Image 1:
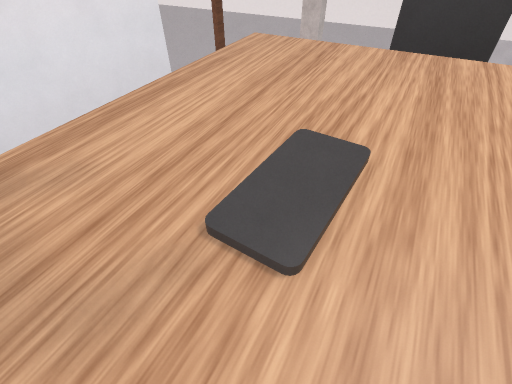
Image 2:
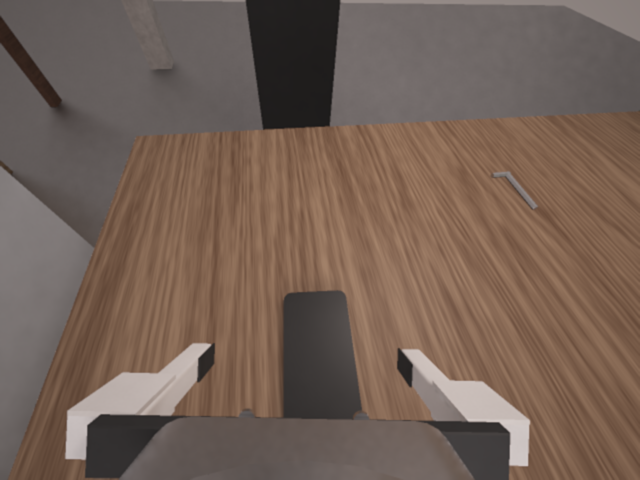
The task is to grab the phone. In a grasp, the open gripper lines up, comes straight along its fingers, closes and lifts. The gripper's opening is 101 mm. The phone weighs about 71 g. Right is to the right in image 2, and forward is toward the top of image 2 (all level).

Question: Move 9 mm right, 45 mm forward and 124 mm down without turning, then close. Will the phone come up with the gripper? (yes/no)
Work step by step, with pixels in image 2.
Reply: Open fingertips: [266, 335] and [364, 338]
Their height above the table: 10 mm
Way in: clear.
The fingers overlap it by 3 mm from their tips.
Width at the pads: 70 mm
Once gripped, the pads press on it about 10° from head-on.
Weight: about 71 g
Center of mass: [319, 361]
The pads can hold that.
Answer: yes

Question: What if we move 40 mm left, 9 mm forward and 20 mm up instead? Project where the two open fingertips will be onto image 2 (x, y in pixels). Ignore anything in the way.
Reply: [126, 324] and [328, 330]

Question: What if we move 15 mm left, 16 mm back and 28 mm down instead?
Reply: [195, 393] and [364, 397]
